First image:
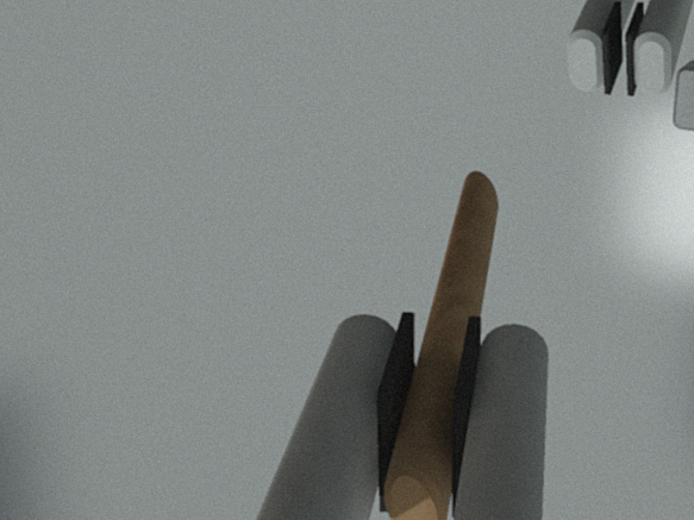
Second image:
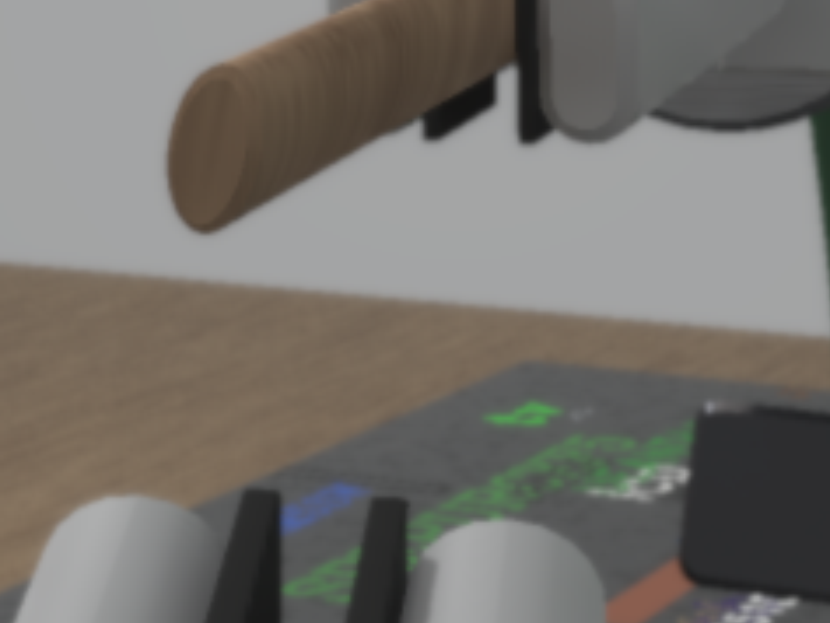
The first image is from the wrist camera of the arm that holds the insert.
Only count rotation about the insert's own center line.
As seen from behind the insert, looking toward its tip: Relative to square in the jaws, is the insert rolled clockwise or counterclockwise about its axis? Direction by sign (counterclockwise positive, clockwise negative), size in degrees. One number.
13
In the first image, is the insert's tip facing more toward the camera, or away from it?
Away
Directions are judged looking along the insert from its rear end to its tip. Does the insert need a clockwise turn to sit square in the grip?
Yes
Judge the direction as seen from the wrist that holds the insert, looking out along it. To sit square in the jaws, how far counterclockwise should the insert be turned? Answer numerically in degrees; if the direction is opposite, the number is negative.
-13
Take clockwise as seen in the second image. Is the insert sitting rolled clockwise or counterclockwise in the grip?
Clockwise
